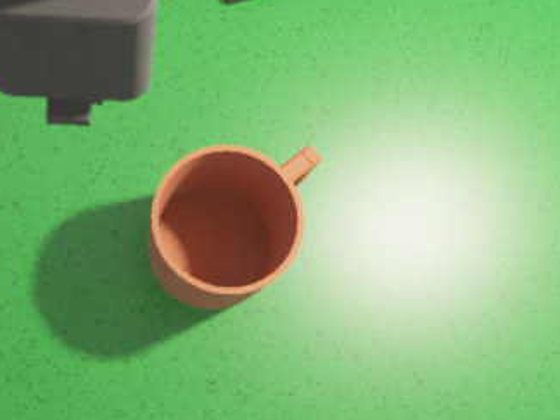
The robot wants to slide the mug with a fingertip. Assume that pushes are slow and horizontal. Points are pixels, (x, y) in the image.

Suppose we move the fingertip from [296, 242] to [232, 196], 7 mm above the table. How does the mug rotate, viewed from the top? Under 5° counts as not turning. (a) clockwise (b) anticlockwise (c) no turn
b
